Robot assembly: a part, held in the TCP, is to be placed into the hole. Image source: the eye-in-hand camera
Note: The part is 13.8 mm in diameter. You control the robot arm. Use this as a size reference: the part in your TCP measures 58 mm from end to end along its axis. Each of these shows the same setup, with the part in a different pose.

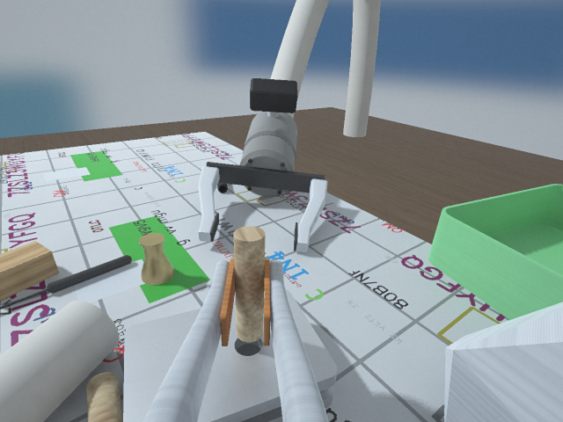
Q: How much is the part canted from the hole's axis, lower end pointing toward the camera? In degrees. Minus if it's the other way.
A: +2

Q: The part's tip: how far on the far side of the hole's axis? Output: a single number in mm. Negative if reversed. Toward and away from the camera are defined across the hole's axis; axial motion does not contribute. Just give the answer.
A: +3.3
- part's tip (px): (249, 331)
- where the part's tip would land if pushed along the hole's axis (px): (249, 339)
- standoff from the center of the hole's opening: 5.3 mm

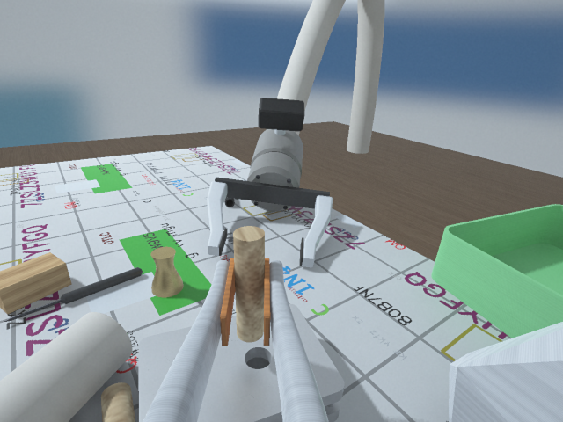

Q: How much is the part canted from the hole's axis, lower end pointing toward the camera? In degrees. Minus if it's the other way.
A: 0

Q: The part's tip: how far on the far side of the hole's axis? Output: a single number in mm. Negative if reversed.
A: +2.3
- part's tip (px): (250, 332)
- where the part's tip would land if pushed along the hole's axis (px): (250, 354)
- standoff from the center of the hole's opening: 15.9 mm

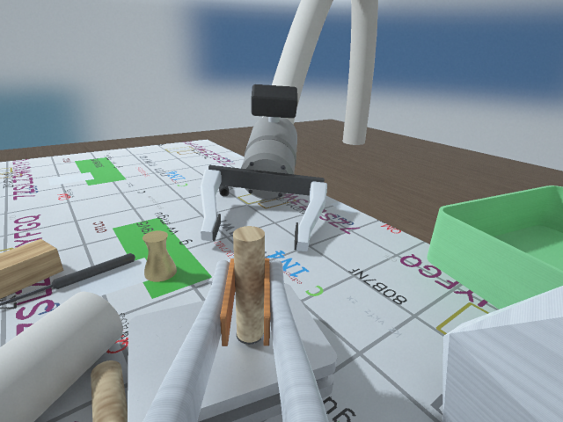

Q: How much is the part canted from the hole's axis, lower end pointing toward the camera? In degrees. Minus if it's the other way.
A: 0

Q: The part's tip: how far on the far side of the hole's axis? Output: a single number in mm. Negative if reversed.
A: -1.9
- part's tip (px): (250, 331)
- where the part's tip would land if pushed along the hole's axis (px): (250, 336)
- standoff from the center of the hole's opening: 3.1 mm

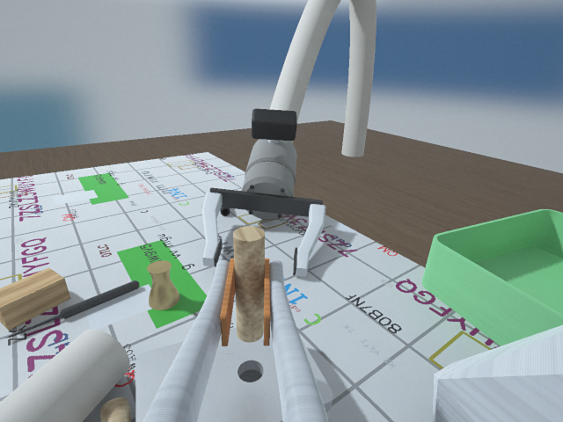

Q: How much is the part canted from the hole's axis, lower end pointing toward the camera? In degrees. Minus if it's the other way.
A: 0

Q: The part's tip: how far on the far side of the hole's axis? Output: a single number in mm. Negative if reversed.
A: 0.0
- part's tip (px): (250, 332)
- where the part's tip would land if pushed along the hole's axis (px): (250, 370)
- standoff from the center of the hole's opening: 28.6 mm

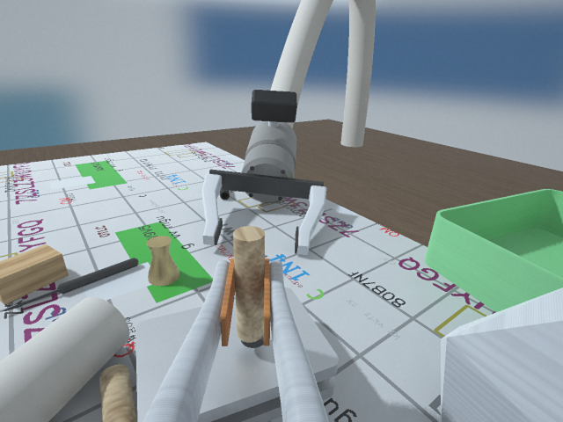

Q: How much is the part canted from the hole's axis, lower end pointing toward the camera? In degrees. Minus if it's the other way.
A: 0

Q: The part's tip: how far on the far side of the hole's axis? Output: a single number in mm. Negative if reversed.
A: -4.8
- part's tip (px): (250, 332)
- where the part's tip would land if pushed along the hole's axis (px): (250, 344)
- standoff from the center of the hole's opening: 8.8 mm
